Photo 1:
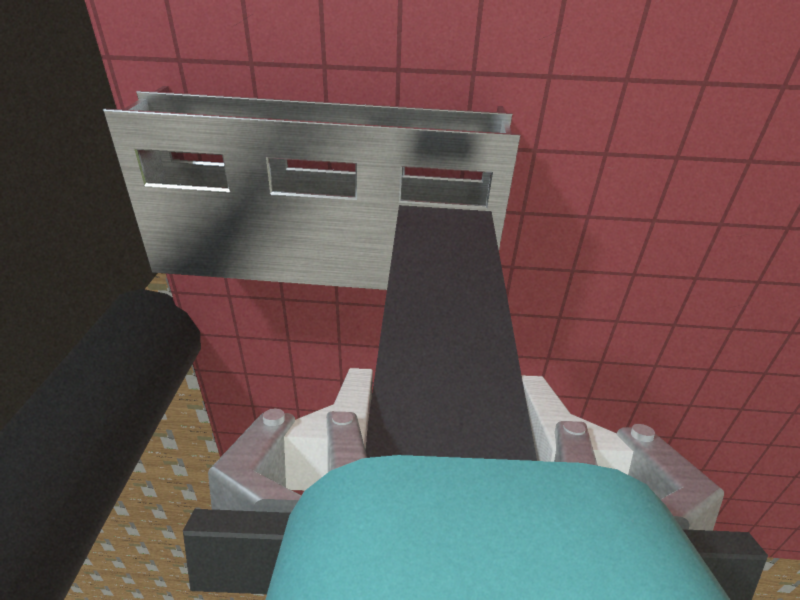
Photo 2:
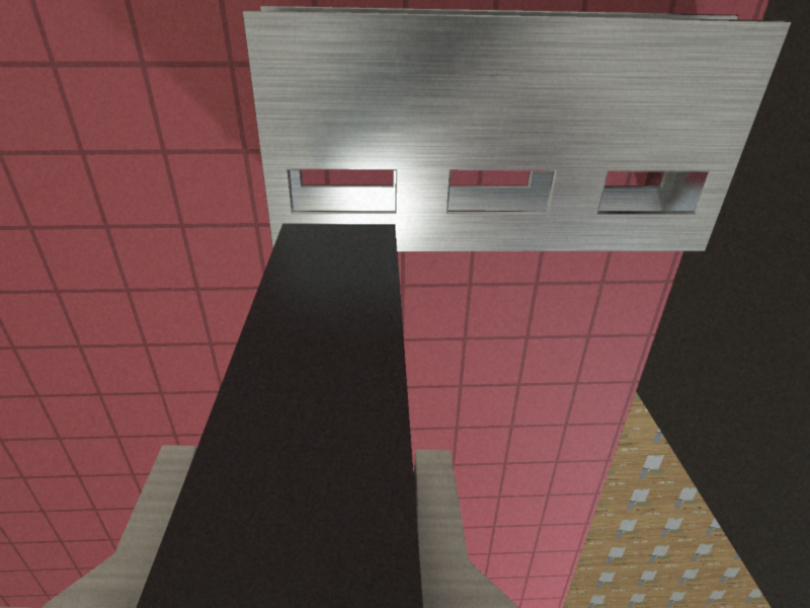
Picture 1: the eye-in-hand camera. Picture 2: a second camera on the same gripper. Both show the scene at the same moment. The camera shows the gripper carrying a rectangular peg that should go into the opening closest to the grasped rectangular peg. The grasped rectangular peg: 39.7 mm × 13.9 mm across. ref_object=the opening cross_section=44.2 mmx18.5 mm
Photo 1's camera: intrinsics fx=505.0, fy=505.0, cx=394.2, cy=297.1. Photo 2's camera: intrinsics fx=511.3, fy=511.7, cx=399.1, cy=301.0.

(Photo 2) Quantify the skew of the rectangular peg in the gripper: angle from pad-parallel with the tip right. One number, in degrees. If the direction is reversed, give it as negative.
-3
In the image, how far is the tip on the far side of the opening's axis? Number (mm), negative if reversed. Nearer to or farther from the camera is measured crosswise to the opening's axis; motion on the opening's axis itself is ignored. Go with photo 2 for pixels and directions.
2.4
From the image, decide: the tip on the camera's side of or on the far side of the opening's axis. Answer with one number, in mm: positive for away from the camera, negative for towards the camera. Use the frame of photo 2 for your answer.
2.4
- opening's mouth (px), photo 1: (444, 187)
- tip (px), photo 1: (443, 222)
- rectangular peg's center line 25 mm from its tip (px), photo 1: (444, 252)
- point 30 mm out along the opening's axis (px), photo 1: (444, 215)
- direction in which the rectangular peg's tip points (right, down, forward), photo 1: [0.07, -0.59, 0.80]
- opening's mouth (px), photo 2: (343, 192)
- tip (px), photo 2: (340, 241)
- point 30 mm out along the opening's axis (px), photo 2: (339, 220)
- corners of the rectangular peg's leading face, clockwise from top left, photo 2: (282, 223), (395, 223), (395, 258), (286, 258)
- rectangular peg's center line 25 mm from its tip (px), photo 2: (335, 275)
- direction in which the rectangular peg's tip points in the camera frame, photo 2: [-0.04, -0.54, 0.84]
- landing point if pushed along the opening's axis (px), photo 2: (345, 197)
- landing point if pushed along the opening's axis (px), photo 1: (443, 182)
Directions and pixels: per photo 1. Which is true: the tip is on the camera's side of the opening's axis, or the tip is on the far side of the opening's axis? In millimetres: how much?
2.7 mm to the camera's side
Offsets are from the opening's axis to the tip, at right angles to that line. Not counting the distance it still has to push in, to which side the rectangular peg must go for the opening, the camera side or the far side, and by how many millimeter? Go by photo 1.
To the far side, 2.7 mm.
